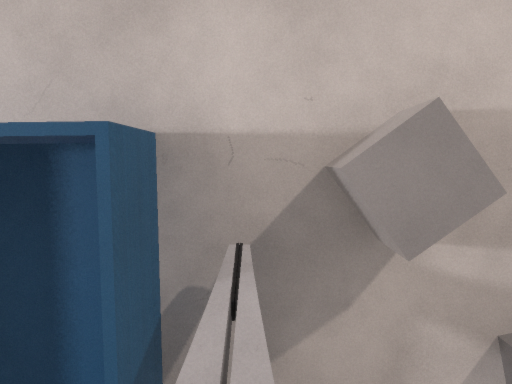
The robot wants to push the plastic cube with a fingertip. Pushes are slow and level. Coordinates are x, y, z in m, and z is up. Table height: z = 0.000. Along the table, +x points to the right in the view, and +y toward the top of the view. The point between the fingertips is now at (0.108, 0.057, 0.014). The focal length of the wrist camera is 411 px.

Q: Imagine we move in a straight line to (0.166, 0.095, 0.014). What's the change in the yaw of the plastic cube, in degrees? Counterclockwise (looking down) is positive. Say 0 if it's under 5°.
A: -31

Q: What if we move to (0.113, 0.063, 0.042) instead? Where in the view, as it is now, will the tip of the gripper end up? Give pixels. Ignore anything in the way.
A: (249, 253)

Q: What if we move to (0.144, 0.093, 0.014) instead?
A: (335, 156)

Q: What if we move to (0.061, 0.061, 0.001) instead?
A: (128, 234)

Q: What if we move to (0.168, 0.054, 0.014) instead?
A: (398, 261)

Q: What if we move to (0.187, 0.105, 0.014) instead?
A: (454, 125)
